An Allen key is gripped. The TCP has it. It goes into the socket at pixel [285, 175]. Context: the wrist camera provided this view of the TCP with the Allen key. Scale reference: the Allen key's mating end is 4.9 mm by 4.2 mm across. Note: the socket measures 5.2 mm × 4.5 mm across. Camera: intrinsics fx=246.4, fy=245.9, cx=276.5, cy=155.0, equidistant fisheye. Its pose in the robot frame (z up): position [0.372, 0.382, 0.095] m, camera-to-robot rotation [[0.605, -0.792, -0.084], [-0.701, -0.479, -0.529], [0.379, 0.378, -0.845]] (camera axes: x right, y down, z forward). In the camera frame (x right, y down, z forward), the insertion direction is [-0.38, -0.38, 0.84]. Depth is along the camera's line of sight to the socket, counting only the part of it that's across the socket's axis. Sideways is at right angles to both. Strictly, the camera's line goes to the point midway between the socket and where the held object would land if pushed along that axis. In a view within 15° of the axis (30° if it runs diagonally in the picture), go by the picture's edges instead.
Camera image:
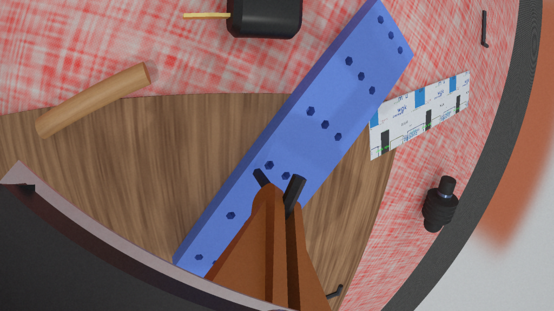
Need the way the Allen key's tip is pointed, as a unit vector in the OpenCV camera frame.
[-0.32, -0.29, 0.90]

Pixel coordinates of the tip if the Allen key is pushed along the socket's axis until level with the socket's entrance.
[255, 169]

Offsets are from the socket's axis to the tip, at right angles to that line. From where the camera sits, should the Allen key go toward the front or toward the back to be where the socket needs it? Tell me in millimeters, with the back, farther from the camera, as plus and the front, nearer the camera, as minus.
+14.1 mm

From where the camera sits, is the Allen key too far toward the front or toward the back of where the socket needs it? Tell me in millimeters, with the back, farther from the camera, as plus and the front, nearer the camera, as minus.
-14.1 mm

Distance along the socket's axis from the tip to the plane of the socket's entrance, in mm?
3.0 mm

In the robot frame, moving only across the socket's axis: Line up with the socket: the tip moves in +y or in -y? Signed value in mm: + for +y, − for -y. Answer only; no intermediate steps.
-16.1

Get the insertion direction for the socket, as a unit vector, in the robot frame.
[0.00, 0.00, -1.00]

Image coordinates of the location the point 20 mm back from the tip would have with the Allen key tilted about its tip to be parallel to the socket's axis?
[273, 194]

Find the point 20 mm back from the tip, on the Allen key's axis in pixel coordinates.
[270, 190]

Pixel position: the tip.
[257, 172]

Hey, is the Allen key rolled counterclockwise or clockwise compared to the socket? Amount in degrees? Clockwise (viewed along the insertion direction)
Hard to tell from this view: probably between 10.0° counterclockwise and 41.0° counterclockwise. I'd look again from closer, or from another side.

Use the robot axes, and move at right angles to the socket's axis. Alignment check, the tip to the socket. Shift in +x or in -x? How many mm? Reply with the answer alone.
5.4 mm +x

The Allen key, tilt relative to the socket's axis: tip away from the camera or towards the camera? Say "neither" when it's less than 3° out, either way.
away

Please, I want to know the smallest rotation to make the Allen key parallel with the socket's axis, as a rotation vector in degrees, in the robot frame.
[7, -2, 0]

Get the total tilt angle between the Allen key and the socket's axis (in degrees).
7.2
